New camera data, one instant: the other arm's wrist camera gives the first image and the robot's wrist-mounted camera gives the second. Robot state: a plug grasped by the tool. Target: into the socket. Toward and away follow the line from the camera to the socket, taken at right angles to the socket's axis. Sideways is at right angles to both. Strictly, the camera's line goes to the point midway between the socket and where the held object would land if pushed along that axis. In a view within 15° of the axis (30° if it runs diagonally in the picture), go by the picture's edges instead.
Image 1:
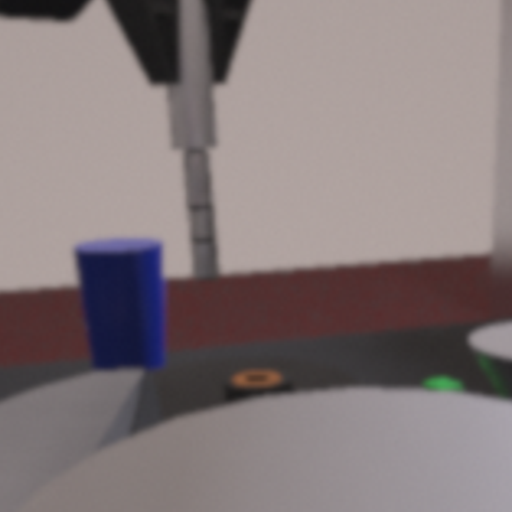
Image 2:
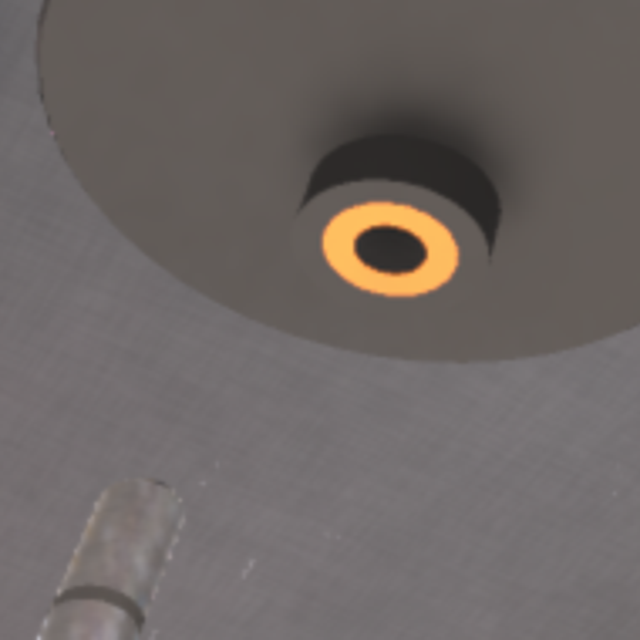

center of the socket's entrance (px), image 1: (257, 378)
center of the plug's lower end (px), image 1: (207, 279)
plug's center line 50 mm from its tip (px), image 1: (186, 56)
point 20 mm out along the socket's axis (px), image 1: (253, 300)
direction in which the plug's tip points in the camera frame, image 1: [0.07, 0.96, 0.27]
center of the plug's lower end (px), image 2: (147, 497)
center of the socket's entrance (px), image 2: (390, 249)
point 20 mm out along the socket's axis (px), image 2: (326, 455)
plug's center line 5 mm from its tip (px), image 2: (120, 560)
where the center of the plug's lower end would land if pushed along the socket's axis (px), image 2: (261, 214)
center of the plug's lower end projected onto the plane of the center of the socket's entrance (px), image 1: (213, 386)
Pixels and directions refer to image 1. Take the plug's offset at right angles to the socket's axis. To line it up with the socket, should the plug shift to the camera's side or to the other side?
the other side
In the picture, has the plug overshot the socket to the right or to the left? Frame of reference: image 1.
It has overshot to the left.
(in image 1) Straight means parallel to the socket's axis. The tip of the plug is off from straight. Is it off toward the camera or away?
toward
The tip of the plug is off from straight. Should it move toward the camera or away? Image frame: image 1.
away
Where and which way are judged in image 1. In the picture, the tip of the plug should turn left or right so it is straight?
left
